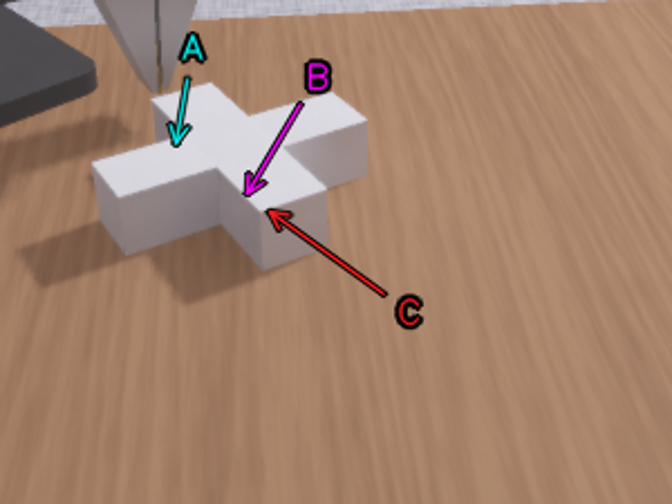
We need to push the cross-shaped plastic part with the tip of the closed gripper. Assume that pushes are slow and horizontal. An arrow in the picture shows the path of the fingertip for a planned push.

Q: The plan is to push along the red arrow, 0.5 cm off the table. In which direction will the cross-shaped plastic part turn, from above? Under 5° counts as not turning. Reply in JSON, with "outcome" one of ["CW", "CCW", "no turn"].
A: {"outcome": "no turn"}
